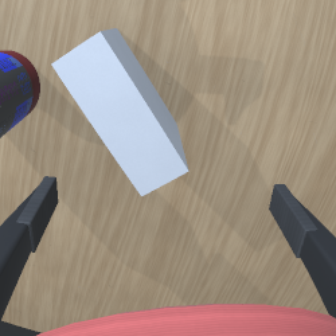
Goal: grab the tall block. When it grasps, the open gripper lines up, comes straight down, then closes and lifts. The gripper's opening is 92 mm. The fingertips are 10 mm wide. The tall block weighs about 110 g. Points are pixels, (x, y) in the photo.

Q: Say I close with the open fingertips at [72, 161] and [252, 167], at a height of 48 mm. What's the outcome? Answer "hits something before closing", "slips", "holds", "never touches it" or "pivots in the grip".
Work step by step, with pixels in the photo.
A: Way in: clear.
The fingers overlap it by 22 mm from their tips.
They meet a corner or a slope.
That's too steep for friction to hold.
Answer: slips
